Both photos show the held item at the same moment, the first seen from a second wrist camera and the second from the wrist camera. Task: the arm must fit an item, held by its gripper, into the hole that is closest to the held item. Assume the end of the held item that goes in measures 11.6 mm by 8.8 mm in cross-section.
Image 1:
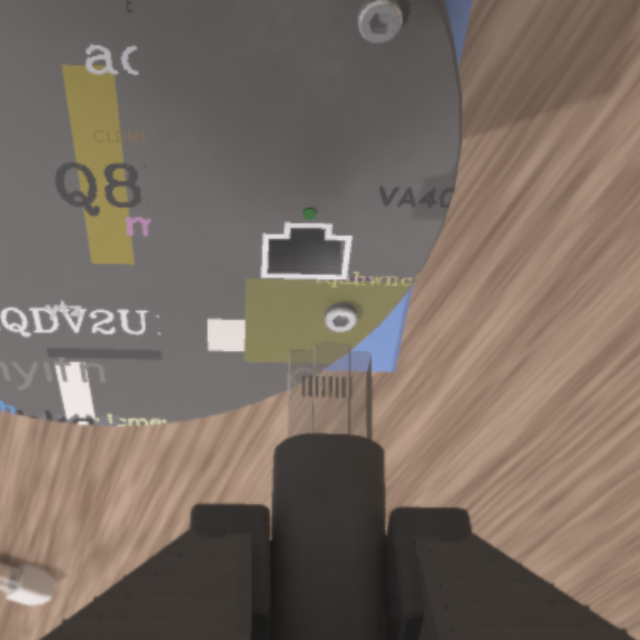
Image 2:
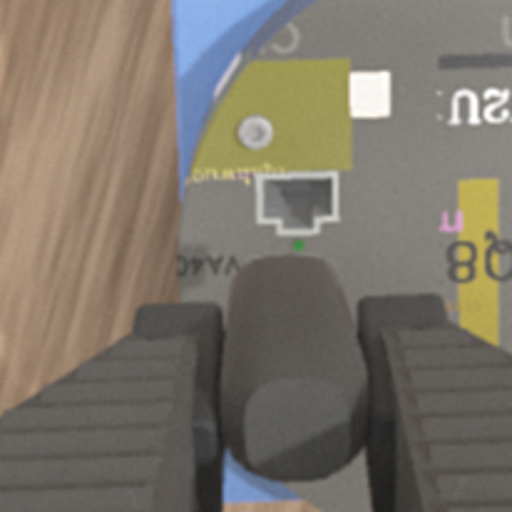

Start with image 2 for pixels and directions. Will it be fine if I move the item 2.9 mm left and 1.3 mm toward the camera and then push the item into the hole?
Not yet. That move goes the wrong way. Tilt the item's tail end 13° away from the camera, pivoting on its leading end. Shift the item 2.9 mm right and 1.3 mm toward the camera. Then slide it straight in.
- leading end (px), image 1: (329, 362)
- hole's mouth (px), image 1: (305, 257)
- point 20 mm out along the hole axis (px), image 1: (308, 348)
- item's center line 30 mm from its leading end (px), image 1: (327, 556)
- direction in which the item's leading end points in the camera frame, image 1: [0.04, -0.93, 0.35]
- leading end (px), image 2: (283, 277)
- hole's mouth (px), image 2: (297, 197)
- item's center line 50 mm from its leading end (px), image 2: (297, 430)
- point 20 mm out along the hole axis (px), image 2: (301, 255)
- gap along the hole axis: 23.9 mm
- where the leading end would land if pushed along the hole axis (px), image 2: (281, 205)
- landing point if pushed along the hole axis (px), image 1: (324, 250)
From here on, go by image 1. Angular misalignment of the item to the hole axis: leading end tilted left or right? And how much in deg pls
right, 3°
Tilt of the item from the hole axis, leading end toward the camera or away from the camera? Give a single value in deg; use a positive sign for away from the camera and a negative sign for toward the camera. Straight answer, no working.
-12
